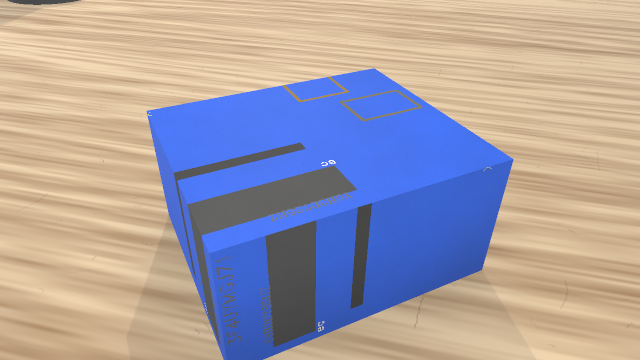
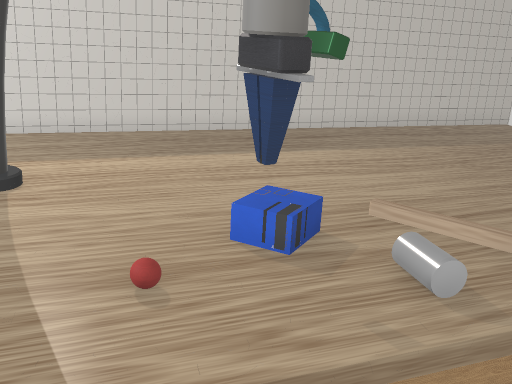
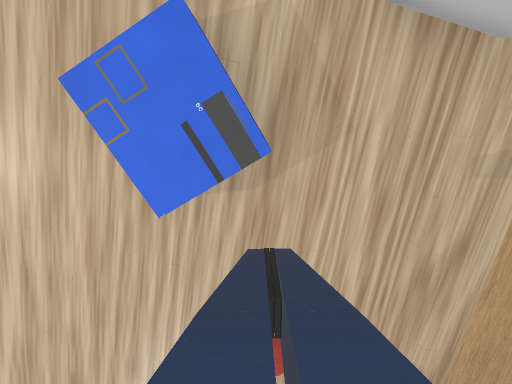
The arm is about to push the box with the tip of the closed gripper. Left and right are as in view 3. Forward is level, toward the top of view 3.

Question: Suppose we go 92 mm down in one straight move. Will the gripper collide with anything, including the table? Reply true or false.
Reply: false
